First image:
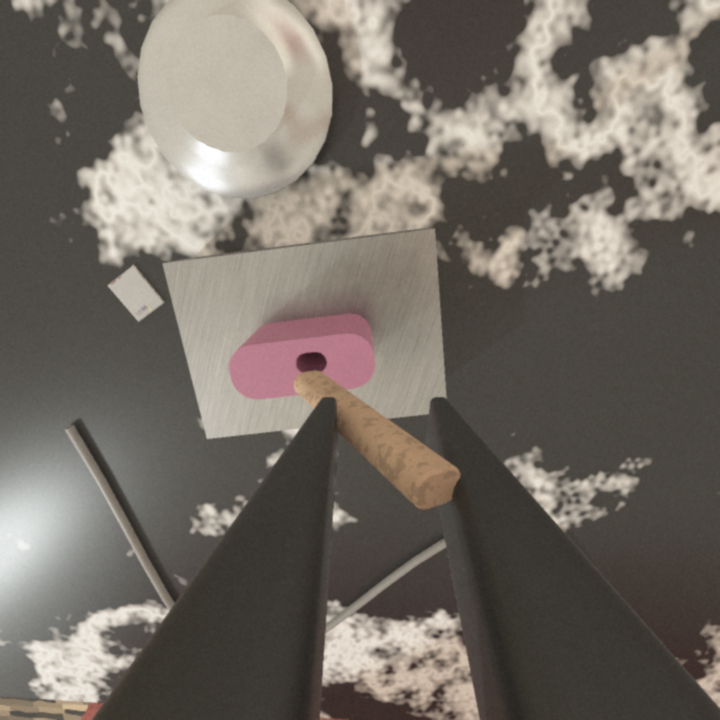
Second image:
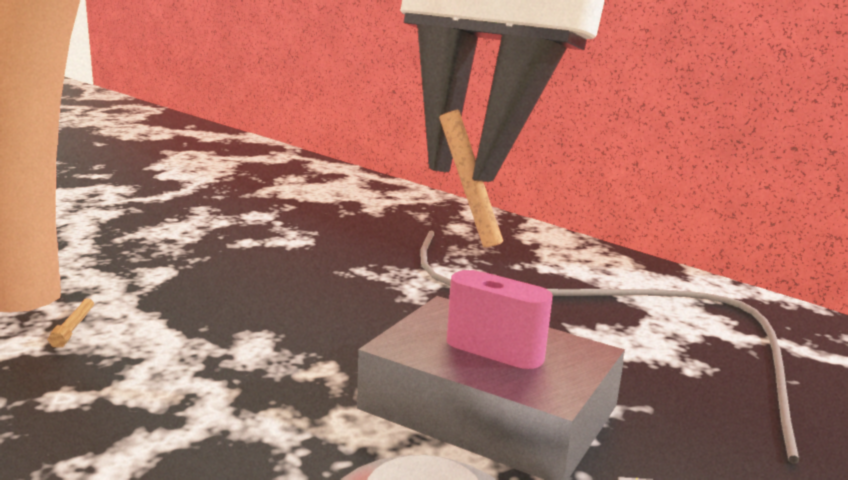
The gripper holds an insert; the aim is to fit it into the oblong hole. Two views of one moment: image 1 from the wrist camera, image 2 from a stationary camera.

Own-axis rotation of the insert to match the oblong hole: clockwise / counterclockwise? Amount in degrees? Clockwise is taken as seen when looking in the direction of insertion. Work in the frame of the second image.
counterclockwise, 7°
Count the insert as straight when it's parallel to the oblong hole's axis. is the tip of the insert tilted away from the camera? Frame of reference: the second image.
no
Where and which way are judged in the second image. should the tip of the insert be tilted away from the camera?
yes
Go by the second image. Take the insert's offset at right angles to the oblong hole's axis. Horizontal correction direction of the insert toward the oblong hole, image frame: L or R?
R
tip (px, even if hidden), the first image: (309, 382)
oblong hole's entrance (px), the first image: (311, 363)
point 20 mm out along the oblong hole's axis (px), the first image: (305, 380)
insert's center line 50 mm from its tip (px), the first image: (376, 437)
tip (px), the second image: (493, 244)
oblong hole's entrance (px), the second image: (493, 284)
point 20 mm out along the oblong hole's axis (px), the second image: (496, 251)
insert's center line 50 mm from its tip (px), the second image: (464, 159)
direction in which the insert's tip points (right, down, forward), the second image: [0.32, 0.94, 0.10]
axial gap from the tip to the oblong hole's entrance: 23.5 mm
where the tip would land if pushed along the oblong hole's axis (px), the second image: (489, 283)
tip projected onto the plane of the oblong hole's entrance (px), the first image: (316, 362)
